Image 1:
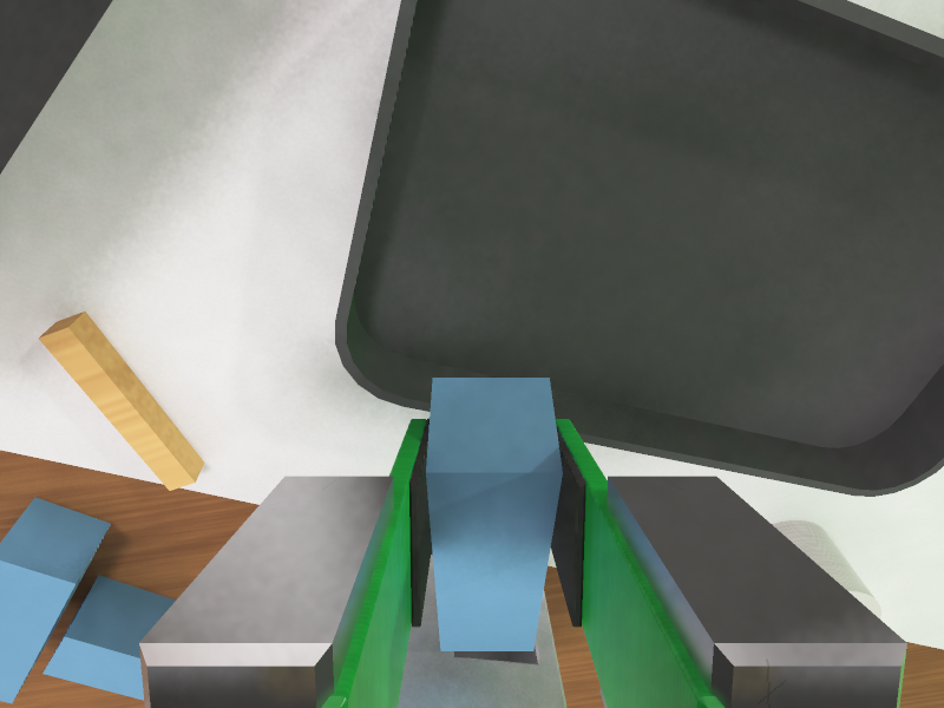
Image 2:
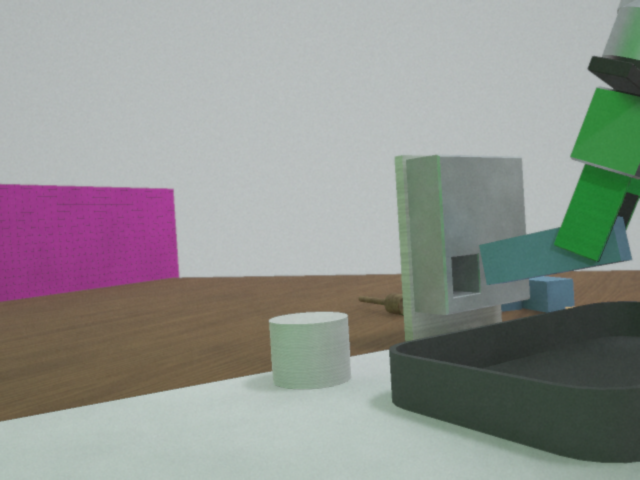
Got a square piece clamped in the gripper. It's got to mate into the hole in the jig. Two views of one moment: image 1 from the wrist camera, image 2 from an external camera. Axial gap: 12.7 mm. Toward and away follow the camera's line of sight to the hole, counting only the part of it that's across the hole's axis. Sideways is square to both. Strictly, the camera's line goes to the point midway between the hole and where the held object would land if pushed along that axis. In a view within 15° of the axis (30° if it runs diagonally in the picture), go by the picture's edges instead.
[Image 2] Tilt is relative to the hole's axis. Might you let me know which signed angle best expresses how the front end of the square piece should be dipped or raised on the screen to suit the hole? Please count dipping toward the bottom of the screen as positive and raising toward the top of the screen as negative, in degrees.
-11.5°
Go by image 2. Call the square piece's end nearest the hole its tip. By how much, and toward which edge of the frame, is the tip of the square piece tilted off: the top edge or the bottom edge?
11.5° toward the bottom edge
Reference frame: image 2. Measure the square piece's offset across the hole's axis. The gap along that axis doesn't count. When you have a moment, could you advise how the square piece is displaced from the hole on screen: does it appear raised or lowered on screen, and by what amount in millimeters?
Raised, 6.0 mm
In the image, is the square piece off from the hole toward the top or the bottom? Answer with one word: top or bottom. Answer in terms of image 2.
top
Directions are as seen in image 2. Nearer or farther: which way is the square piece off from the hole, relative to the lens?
Farther
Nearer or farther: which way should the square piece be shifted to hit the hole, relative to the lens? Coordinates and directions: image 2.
Nearer
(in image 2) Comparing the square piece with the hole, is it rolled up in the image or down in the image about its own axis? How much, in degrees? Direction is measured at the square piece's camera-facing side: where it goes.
2.5° up
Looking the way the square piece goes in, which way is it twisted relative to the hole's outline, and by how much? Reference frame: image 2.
Clockwise, 2.5°
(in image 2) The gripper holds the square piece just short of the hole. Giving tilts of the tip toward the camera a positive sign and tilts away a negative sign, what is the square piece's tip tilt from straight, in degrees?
+14.1°
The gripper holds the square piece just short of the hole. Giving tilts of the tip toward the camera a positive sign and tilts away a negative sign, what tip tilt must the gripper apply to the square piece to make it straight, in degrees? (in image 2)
-14.1°
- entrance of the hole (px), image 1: [493, 619]
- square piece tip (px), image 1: [486, 605]
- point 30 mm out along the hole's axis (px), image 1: [526, 542]
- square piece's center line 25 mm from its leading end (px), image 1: [488, 551]
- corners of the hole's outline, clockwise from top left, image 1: [451, 580], [526, 588], [538, 662], [454, 655]
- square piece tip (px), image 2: [491, 264]
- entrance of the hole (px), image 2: [466, 275]
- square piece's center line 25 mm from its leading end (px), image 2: [536, 255]
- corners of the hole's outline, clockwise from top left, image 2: [451, 256], [478, 253], [480, 292], [454, 297]
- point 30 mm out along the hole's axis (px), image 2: [512, 276]
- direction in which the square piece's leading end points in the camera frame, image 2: [-0.76, 0.21, 0.61]
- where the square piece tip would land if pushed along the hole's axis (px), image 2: [472, 264]
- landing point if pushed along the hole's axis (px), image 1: [473, 636]
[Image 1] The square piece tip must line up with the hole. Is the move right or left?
right
